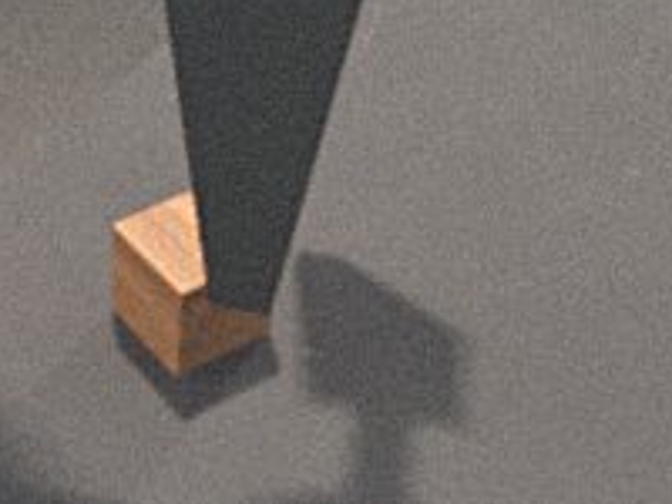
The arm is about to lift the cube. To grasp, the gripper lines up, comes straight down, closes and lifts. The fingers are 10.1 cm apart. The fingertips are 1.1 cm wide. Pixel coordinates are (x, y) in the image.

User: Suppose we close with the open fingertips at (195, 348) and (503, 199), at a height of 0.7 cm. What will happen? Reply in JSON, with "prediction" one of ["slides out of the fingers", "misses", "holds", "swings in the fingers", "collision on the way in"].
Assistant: {"prediction": "collision on the way in"}
